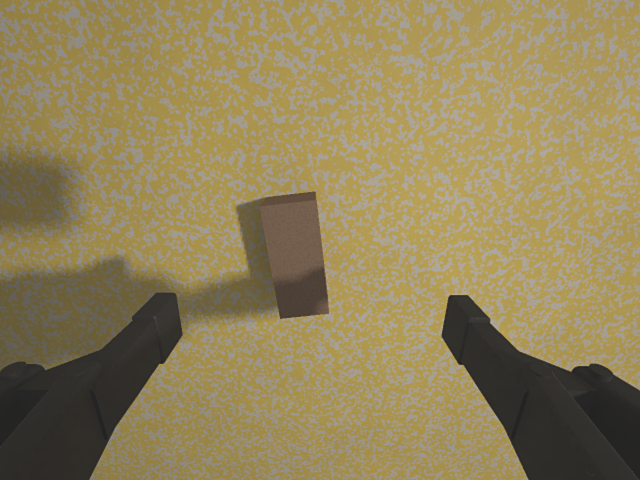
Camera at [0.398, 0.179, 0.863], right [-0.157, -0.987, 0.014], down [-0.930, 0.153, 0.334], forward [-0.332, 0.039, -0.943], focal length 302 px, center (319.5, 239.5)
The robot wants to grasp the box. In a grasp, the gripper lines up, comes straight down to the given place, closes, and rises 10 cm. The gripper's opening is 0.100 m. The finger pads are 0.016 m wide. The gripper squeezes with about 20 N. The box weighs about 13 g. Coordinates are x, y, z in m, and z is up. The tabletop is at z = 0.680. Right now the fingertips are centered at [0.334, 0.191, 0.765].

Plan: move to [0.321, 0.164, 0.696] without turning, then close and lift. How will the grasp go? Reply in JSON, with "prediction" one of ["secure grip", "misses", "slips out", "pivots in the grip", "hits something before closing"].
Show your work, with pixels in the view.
Open fingertips: [277, 262] and [442, 264]
Their height above the table: 0.016 m
Way in: a finger hits the box at [273, 254].
Answer: {"prediction": "hits something before closing"}
